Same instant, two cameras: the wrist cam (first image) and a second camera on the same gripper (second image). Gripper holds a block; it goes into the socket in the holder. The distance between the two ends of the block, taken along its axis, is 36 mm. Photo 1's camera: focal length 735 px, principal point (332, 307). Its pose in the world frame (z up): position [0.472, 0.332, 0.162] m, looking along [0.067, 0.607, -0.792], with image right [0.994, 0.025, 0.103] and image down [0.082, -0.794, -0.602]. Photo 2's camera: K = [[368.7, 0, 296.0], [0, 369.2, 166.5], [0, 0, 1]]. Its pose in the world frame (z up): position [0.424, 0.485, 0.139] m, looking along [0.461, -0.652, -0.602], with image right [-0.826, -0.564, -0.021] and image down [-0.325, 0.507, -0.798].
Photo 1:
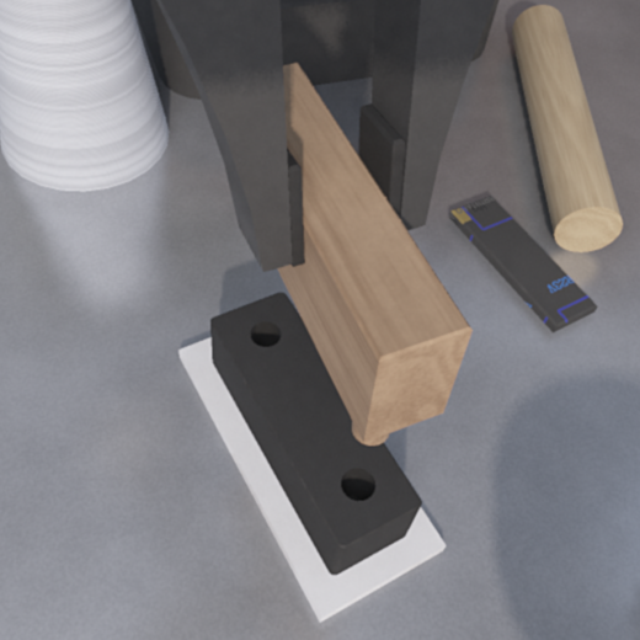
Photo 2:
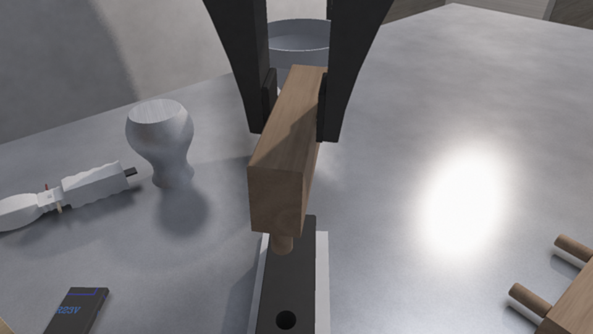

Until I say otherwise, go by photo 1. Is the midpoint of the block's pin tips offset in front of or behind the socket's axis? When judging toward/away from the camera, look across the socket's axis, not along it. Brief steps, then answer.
Photo 1: lower end at (321, 332), socket at (309, 404)
Photo 2: lower end at (294, 199), socket at (289, 269)
Let g be the gap along the axis, d the offset away from photo 1's camera, and s the offset to the right in photo 1
s ≈ 0.2 mm
In photo 1 it looks 13.0 mm out along the axis: 0.5 g + 0.87 d = 13.0
In photo 2 it looks 22.8 mm out along the axis: 0.61 g - 0.58 d + 0.54 s = 22.8
Solving: g = 33.2 mm, d = -4.2 mm
So: In front
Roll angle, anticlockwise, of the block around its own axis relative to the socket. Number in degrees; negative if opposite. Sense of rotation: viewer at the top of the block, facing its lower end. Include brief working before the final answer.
Across its lower end, its midline runs from (305, 337) to (337, 327)
Matched to the socket, that would run from (306, 339) to (336, 326)
So it's rolled about 7° clockwise
So: -7
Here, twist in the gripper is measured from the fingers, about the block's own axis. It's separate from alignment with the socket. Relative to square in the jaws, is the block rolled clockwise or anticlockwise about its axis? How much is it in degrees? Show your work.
Across its lower end, its midline runs from (305, 337) to (337, 327)
Square in the fingers, that would run from (305, 337) to (337, 327)
So it's rolled about 0°
So: 0°
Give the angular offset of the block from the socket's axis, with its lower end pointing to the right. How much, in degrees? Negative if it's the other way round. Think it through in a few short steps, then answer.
Lower end at (321, 332)
30 mm back along its center line: (329, 215)
If it were straight, that would be at (339, 215)
The difference has a component of 10.0 px to the left
At about 6.78 px/mm, that's 10.0 / 6.78 = 1.5 mm
Its top leans asin(1.5 / 30) = 3° that way, so its lower end points to the right
So: 3
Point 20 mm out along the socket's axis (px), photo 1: (316, 354)
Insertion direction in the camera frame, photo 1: [-0.10, 0.60, 0.79]
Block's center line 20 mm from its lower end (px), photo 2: (295, 152)
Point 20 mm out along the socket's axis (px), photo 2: (287, 234)
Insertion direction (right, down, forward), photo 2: [0.02, 0.80, 0.60]
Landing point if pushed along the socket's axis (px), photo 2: (296, 262)
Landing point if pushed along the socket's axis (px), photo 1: (307, 421)
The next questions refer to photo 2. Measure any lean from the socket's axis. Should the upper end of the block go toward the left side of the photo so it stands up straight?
Yes
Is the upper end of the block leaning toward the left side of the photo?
No
